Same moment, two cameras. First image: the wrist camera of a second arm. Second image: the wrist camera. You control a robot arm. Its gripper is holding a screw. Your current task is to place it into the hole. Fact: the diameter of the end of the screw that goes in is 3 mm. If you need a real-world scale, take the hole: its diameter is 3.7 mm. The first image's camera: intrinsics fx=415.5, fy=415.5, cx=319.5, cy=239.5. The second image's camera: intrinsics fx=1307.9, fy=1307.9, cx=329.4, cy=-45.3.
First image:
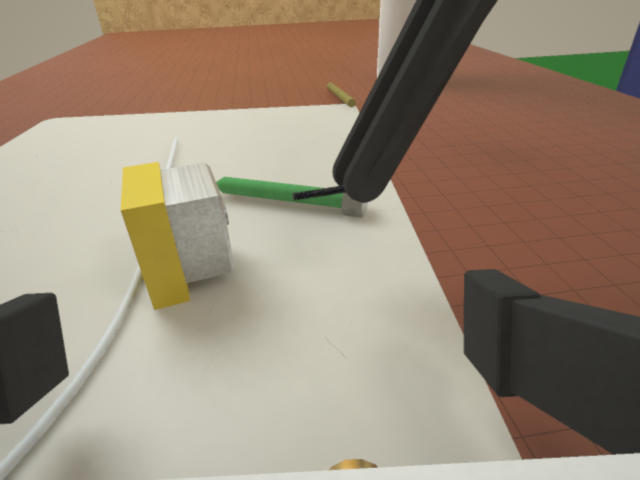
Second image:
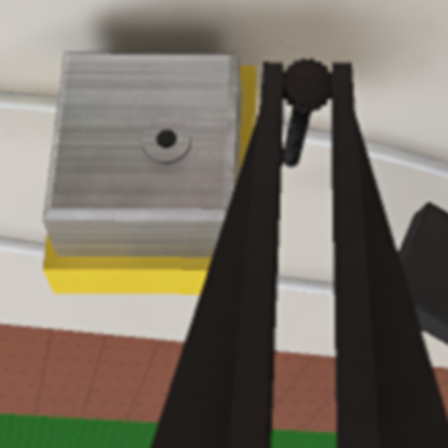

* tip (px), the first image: (293, 196)
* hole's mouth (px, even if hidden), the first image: (226, 214)
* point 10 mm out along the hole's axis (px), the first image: (252, 208)
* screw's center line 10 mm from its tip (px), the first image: (321, 192)
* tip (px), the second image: (290, 159)
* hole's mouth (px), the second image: (166, 138)
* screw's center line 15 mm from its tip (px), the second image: (300, 115)
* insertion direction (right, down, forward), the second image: [-0.02, 0.55, 0.83]
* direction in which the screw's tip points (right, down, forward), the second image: [-0.12, 0.55, 0.83]
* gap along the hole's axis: 0.0205 m
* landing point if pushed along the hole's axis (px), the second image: (291, 211)
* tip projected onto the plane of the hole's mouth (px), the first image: (232, 208)
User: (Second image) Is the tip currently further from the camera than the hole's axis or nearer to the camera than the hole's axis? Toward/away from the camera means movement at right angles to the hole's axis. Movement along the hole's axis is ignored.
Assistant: nearer
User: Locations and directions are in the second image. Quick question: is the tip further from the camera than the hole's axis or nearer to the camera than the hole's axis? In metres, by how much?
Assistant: 0.0161 m nearer
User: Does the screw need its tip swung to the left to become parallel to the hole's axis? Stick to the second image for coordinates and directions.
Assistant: no
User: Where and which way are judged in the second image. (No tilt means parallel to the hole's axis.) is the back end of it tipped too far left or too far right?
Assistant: right
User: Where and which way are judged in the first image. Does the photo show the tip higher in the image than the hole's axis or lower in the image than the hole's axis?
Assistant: higher
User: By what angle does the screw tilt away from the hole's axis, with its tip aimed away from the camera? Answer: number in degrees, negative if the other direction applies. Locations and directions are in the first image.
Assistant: 5
